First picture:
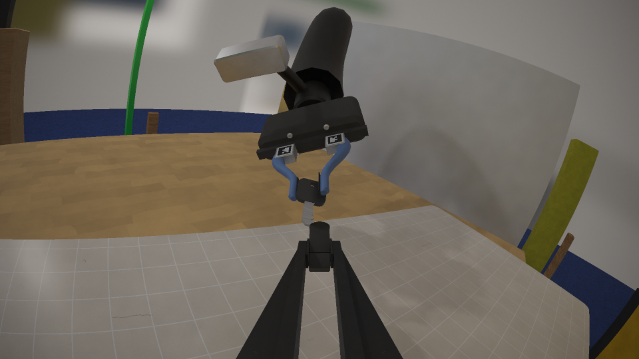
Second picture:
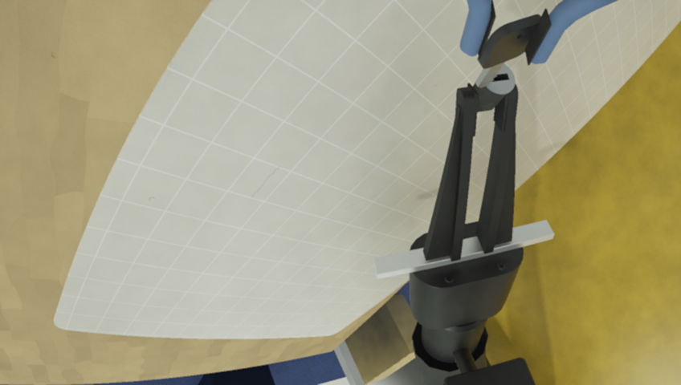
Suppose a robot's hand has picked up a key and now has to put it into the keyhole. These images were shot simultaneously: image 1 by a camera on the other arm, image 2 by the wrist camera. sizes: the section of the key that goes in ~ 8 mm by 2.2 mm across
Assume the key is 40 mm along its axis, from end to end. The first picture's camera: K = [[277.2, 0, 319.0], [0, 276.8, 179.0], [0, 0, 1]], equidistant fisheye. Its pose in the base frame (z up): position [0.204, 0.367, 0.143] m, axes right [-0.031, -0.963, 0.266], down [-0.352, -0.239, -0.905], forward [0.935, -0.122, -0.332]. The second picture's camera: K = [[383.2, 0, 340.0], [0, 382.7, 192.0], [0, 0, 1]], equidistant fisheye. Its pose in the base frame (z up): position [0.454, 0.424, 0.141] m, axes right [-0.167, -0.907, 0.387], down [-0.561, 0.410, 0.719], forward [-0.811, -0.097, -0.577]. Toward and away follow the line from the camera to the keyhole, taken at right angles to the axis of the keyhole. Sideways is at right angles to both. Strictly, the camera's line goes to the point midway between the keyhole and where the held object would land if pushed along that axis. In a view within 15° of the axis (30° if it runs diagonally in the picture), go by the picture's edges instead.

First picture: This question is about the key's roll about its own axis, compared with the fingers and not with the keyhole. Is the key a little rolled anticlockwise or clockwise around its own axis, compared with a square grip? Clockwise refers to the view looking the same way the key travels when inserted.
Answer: anticlockwise
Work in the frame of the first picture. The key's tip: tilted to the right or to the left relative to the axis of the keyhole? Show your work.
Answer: Tip at (307, 225)
30 mm back along its center line: (311, 191)
If it were straight, that would be at (308, 189)
The difference has a component of 3.1 px to the right
At about 1.4 px/mm, that's 3.1 / 1.4 = 2.2 mm
Its rear end leans asin(2.2 / 30) = 4° that way, so its tip points to the left
So: left
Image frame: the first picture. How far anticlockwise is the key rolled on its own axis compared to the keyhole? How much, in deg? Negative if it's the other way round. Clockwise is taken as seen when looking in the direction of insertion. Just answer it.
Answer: 15
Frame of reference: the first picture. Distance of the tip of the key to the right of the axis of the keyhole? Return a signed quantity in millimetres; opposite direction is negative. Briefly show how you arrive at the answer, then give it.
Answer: Tip at (307, 225), keyhole at (319, 227)
Gap along the axis ≈ 0.3 mm
Pushed straight in, it lands at (307, 225)
Its miss has a component of 12.3 px to the left
Scale that way ≈ 1.54 px/mm
Offset = 12.3 / 1.54 = 8.0 mm
So: -8.0
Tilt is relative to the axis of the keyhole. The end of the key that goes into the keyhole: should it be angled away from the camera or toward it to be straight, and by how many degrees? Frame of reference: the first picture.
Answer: Away from the camera, 3°
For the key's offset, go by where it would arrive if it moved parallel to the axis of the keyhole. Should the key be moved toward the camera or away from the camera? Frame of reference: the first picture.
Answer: away from the camera
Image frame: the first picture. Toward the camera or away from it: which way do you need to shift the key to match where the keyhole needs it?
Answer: Away
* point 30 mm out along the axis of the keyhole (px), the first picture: (319, 192)
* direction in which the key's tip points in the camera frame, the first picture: [-0.07, 0.69, -0.72]
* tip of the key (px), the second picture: (482, 84)
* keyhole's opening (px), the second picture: (498, 77)
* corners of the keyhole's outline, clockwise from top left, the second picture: (487, 75), (507, 73), (509, 79), (489, 82)
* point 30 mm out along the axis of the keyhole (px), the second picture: (526, 39)
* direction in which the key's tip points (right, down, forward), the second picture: [0.00, 0.21, 0.98]
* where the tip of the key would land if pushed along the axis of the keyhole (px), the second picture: (481, 85)
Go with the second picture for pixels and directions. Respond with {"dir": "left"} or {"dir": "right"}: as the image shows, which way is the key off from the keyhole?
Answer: {"dir": "left"}
